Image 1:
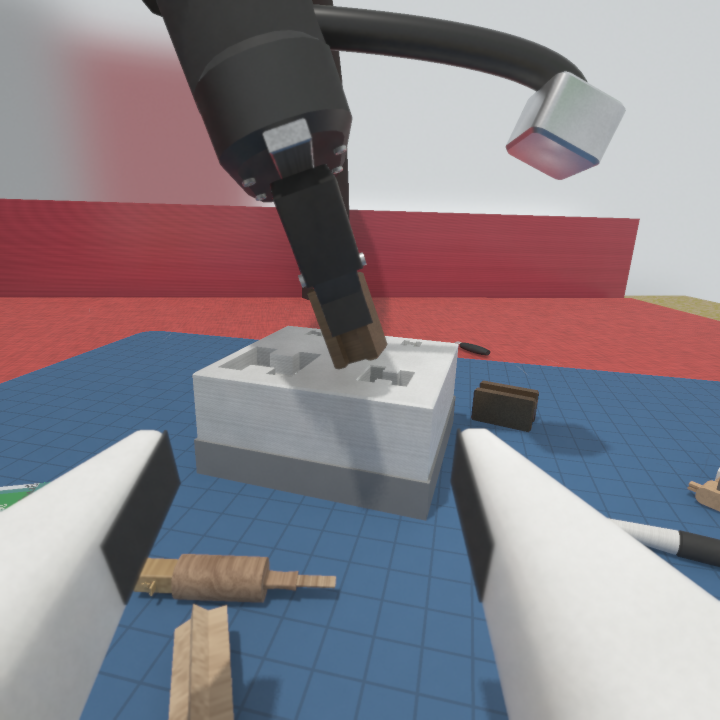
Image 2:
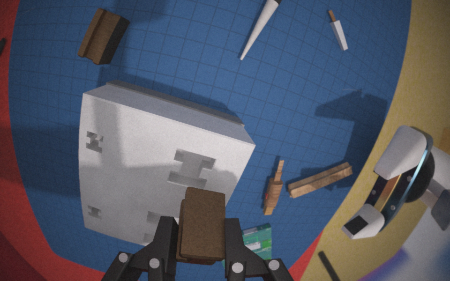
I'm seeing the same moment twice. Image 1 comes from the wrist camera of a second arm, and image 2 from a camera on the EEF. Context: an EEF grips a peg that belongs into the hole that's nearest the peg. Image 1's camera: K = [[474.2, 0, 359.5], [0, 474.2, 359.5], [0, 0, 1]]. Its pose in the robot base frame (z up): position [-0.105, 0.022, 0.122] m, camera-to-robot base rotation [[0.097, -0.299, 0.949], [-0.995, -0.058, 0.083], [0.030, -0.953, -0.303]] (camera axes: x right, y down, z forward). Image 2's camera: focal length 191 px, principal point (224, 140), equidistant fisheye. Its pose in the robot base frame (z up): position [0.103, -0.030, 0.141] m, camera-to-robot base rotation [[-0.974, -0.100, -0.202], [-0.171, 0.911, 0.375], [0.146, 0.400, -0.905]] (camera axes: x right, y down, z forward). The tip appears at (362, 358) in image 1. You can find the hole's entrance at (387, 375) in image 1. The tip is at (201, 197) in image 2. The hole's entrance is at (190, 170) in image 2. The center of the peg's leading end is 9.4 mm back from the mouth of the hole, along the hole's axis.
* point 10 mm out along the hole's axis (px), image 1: (388, 354)
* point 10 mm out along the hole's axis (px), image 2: (190, 181)
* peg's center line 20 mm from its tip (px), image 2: (199, 231)
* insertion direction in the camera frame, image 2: [-0.15, -0.40, 0.90]
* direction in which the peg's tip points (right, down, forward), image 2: [-0.01, -0.70, 0.72]
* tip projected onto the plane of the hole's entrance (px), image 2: (201, 187)
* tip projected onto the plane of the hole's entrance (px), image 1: (362, 378)
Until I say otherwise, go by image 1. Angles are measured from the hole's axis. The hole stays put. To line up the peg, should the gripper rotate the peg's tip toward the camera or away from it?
Rotate the tip 5° away from the camera.
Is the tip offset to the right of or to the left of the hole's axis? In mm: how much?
11.2 mm left
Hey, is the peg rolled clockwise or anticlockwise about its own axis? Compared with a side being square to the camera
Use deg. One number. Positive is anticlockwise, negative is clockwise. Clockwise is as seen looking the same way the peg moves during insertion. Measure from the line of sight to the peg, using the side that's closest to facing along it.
-19
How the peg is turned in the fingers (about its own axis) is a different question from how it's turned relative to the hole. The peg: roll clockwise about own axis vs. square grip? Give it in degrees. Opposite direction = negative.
+20
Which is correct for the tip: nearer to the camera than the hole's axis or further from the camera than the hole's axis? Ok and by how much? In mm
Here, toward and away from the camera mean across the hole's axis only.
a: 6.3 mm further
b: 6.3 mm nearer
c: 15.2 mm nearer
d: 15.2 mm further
b
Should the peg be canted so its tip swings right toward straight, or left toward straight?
Left
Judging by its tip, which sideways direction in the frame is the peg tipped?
Right
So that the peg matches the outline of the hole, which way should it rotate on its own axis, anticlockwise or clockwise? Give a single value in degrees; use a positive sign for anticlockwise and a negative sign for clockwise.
-2
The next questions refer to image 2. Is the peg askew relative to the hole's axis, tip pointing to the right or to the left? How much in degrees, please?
6 degrees right
